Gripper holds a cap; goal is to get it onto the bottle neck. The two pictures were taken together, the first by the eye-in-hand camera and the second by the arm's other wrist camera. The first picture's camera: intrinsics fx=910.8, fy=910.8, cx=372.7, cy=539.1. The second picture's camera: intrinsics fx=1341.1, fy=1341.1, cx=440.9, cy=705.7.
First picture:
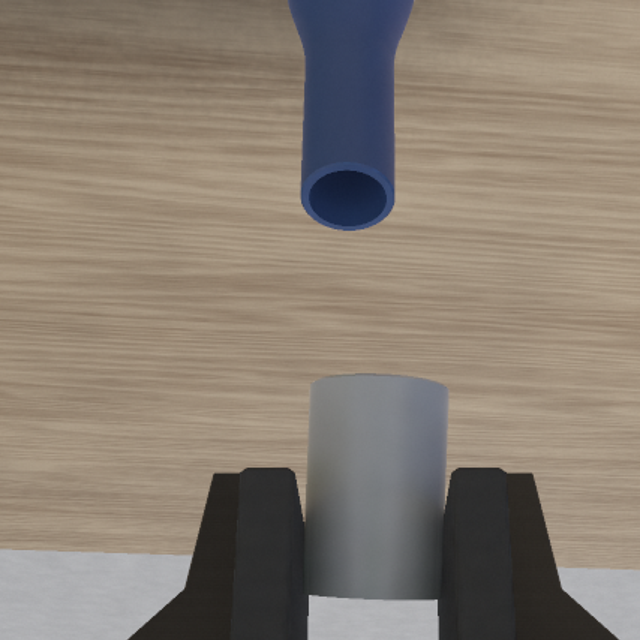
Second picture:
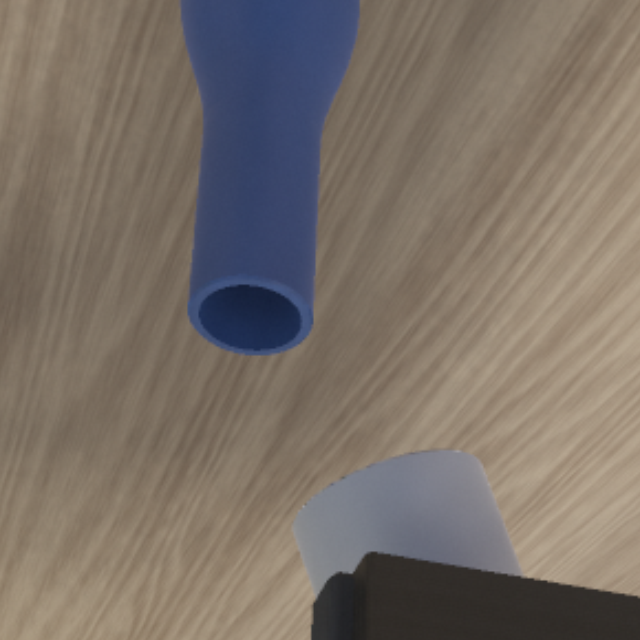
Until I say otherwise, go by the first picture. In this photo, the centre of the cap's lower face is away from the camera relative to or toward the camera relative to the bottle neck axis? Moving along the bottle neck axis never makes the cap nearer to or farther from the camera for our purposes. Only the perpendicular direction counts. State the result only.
Away

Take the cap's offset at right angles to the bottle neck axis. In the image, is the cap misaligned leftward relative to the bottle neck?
No

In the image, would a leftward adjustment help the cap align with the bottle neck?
Yes

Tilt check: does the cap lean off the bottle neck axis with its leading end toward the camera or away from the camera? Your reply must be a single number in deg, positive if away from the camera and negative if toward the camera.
-21

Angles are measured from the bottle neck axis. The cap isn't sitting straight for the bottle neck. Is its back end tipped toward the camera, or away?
Away
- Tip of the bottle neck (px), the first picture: (347, 199)
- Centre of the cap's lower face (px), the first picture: (379, 386)
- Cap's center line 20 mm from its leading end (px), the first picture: (372, 565)
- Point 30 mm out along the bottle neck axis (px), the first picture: (344, 447)
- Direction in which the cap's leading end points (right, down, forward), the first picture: [0.04, -1.00, 0.01]
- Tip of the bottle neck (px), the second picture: (250, 318)
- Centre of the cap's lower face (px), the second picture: (387, 497)
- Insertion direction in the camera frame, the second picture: [0.00, -0.93, 0.37]
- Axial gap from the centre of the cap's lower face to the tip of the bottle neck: 16.6 mm
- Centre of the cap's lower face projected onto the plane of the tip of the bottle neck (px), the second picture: (390, 322)
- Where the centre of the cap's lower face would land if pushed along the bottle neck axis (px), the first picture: (379, 265)
